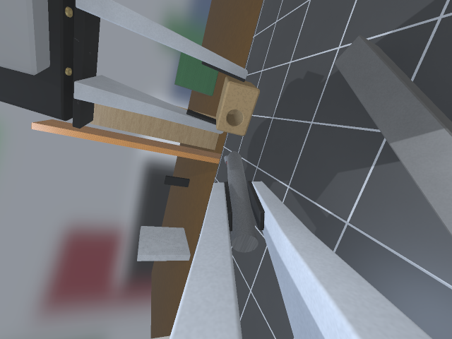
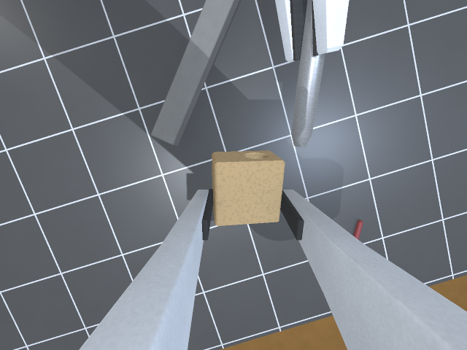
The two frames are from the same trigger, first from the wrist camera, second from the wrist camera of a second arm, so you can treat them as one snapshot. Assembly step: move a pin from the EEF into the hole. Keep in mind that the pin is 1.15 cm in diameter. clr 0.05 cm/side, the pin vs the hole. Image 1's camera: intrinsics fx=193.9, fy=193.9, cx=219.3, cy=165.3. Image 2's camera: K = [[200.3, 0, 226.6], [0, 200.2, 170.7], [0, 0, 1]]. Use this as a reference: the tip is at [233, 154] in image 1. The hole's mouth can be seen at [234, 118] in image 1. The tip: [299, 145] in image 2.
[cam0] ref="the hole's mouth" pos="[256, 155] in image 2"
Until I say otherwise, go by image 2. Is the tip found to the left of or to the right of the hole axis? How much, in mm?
23 mm right
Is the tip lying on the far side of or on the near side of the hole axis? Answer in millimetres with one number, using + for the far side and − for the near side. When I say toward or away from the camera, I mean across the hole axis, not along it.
17
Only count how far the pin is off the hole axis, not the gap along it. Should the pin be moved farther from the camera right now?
No
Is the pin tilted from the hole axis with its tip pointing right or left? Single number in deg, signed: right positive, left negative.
-1
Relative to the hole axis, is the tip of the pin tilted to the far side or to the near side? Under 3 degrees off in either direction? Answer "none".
none
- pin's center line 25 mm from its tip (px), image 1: [235, 171]
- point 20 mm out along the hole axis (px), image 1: [237, 127]
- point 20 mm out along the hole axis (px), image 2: [258, 117]
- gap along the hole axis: 3 mm
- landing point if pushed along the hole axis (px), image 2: [299, 151]
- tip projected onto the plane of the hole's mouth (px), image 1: [233, 152]
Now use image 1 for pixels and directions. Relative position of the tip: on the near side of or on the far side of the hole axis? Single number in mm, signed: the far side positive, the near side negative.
28
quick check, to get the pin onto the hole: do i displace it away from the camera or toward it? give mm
toward the camera, 28 mm
